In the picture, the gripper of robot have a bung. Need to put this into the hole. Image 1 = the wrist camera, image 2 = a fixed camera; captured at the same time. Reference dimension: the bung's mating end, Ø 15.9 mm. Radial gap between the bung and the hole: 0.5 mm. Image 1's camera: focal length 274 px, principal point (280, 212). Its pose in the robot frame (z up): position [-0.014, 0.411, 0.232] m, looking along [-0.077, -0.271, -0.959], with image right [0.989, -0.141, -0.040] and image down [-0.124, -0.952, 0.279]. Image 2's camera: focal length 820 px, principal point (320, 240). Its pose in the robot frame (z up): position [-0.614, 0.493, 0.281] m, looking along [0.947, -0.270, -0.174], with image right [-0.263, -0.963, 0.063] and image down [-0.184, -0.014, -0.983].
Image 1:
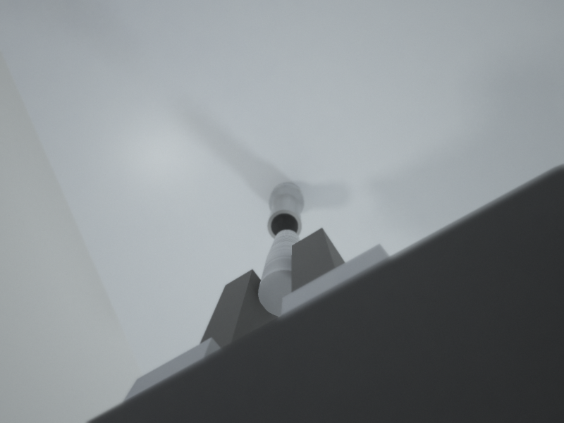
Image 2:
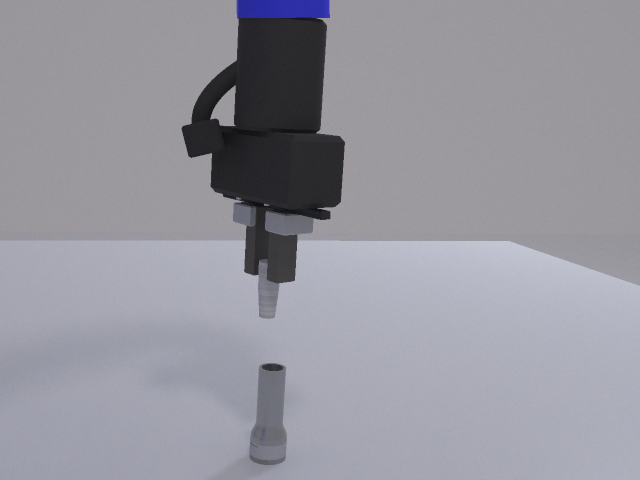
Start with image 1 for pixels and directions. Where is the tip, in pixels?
(287, 241)
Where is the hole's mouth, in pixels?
(284, 226)
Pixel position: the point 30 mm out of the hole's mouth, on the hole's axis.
(282, 245)
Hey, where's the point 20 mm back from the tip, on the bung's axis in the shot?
(286, 261)
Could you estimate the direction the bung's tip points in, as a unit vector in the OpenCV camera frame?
[0.04, -0.28, 0.96]
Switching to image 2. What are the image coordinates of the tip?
(267, 316)
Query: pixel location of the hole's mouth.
(272, 367)
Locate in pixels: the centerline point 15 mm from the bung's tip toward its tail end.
(268, 297)
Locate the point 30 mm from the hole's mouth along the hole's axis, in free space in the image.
(274, 329)
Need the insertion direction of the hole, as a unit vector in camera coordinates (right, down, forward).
[-0.06, 0.98, 0.17]
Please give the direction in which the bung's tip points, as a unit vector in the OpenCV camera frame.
[-0.06, 0.98, 0.17]
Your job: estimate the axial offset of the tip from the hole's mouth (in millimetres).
40
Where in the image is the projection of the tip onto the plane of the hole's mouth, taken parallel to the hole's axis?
(264, 366)
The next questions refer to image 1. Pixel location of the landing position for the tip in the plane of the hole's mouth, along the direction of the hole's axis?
(288, 216)
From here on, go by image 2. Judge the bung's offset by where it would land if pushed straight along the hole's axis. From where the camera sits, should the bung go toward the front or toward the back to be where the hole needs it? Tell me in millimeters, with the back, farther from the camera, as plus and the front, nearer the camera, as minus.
-2 mm
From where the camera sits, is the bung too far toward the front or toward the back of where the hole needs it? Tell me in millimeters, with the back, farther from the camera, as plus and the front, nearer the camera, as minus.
+2 mm
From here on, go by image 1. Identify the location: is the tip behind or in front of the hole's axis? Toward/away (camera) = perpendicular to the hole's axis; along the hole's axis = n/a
In front
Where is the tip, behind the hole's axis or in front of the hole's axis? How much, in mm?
6 mm in front
